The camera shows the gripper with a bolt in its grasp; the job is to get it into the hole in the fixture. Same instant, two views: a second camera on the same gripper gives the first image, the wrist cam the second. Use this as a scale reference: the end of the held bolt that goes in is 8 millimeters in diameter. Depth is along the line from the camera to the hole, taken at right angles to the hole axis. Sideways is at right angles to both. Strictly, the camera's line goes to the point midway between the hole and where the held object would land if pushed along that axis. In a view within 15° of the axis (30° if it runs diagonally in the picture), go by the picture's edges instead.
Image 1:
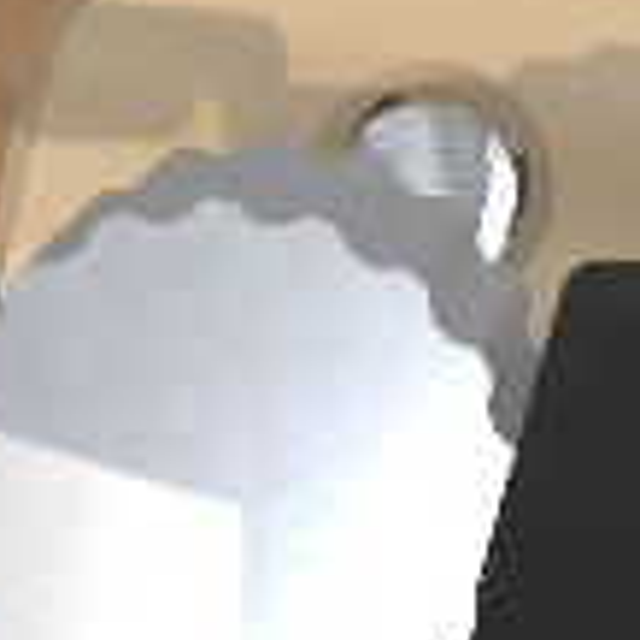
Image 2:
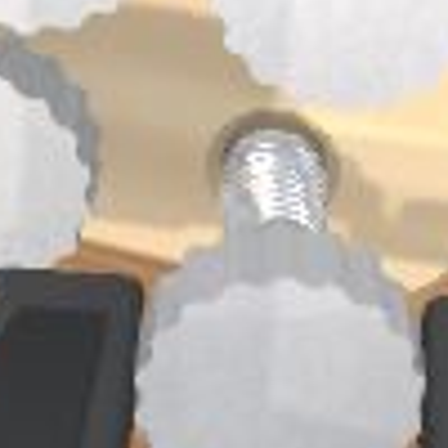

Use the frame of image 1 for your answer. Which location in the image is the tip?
[428, 191]
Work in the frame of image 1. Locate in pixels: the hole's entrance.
[429, 187]
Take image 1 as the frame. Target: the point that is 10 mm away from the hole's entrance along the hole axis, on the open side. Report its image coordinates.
[386, 275]
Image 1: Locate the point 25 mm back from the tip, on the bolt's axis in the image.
[257, 453]
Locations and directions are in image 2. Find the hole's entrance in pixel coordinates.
[273, 169]
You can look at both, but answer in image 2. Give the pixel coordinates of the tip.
[273, 171]
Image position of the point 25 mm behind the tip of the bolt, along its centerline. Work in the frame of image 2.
[278, 361]
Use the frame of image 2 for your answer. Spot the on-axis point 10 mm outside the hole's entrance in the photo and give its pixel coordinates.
[268, 237]
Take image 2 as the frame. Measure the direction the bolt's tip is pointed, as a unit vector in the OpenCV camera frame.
[0.01, -0.39, 0.92]
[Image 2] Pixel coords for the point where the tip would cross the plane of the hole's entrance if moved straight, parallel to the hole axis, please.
[273, 169]
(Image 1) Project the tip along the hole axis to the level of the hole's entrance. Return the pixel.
[429, 188]
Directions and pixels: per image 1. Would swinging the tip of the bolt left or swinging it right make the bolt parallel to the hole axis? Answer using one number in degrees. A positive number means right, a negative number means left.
-2.8
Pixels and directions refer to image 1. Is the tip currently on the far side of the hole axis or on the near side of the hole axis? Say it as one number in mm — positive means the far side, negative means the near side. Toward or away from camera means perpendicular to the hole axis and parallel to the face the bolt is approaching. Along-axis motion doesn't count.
0.0
